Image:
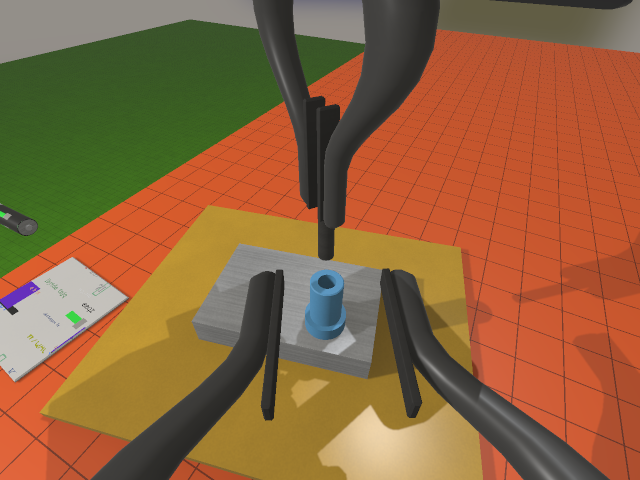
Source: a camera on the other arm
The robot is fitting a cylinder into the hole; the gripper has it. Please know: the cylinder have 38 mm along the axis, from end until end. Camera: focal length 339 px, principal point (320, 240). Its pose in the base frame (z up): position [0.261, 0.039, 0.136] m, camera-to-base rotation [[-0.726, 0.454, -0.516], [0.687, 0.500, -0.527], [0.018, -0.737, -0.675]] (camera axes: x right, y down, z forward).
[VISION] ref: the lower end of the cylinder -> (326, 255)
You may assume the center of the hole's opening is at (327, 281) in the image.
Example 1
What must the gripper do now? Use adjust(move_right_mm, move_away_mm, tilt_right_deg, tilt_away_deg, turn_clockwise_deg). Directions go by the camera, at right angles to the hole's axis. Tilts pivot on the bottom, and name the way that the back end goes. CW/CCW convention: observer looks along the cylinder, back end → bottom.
adjust(0.8, -1.5, 1, -2, 0)
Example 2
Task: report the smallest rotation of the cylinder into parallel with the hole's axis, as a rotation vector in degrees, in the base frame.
[-3, 1, 0]
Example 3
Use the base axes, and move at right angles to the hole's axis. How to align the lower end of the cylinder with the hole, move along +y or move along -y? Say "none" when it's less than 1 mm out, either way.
+y
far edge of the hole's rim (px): (327, 274)
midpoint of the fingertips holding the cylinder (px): (321, 212)
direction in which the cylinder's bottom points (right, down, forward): [0.00, 0.76, 0.64]
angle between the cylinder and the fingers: 0.0°
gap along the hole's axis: 11.8 mm
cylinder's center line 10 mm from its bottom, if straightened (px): (326, 233)
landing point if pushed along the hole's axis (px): (325, 278)
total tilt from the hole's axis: 2.7°
